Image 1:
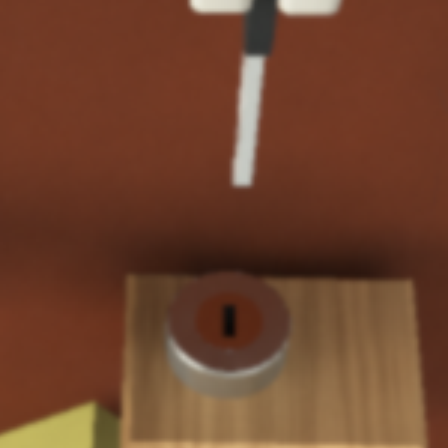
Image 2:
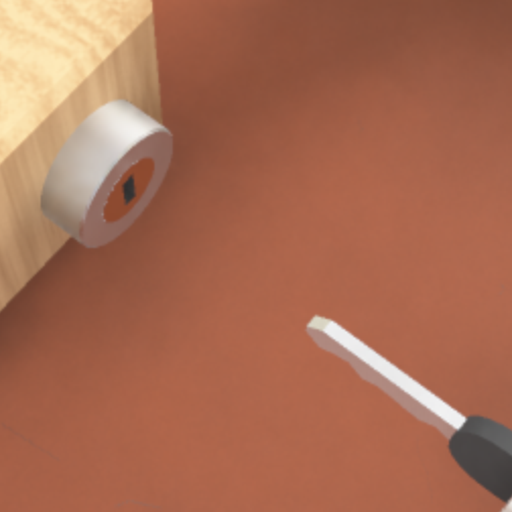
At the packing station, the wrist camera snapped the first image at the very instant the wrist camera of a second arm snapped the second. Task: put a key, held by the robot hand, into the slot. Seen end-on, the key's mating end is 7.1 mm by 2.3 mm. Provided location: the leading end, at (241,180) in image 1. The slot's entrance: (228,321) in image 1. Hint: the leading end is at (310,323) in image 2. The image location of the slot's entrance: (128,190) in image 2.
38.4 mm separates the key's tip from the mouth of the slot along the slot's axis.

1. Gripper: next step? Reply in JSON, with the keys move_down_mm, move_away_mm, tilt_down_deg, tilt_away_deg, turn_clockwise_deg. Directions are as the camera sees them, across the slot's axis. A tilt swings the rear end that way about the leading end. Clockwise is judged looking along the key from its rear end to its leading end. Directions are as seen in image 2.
{"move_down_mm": -0.1, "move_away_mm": -0.2, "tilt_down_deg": 0, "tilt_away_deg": 0, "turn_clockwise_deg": 0}
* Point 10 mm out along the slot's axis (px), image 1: (231,289)
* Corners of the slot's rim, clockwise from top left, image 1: (221,304), (235,304), (236,338), (221,337)
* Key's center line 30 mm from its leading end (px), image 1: (256,22)
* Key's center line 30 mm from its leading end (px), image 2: (463,435)
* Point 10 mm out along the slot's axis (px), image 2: (174,223)
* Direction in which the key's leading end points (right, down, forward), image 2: [-0.78, -0.59, 0.22]
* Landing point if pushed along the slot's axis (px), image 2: (129,190)
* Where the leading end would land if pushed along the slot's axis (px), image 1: (228,320)

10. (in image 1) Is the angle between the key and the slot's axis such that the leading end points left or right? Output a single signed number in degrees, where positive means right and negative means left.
-0.1
